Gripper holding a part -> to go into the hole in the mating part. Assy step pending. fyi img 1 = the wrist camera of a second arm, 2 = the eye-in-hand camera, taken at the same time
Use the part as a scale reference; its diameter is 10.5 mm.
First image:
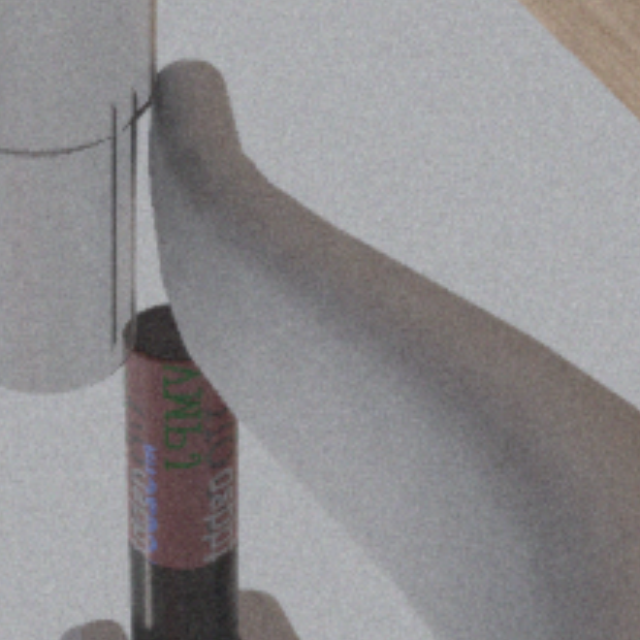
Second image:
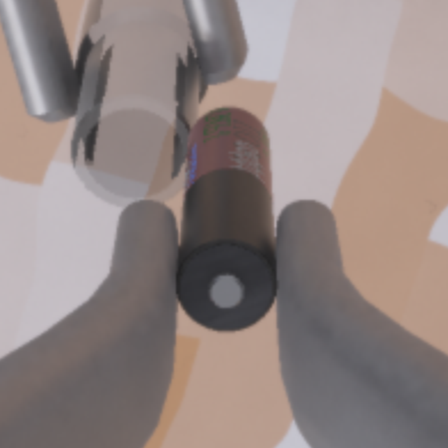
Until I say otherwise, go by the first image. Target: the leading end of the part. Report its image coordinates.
[180, 330]
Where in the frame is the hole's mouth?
[44, 337]
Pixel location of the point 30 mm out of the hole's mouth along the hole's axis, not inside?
[50, 576]
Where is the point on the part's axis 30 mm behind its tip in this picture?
[184, 592]
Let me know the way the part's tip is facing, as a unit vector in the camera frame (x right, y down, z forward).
[-0.04, -0.90, -0.44]
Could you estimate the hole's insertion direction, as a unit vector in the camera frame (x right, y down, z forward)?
[-0.02, -0.84, -0.54]
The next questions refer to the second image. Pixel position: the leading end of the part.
[228, 145]
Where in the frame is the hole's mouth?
[133, 154]
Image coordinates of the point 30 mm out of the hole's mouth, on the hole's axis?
[120, 273]
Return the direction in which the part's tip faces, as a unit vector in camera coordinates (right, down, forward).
[0.01, -0.40, 0.92]
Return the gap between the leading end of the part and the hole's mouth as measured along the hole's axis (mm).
0.7 mm
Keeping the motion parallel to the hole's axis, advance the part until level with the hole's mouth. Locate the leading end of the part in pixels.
[228, 142]
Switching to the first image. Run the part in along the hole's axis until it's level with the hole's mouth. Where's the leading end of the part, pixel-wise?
[180, 323]
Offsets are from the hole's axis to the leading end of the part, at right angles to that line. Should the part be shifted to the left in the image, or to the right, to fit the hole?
It should be shifted to the left.
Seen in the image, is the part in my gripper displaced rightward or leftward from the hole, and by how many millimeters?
Rightward, 12.2 mm
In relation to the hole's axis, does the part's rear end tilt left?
no
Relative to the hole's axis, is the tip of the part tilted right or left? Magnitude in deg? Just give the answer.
left, 2°
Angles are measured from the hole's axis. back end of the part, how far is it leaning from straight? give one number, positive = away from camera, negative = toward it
-7°
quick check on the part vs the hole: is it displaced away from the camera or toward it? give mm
away from the camera, 2.0 mm
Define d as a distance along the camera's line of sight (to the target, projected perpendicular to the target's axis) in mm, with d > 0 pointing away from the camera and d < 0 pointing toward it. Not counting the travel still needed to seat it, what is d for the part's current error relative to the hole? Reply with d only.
2.0
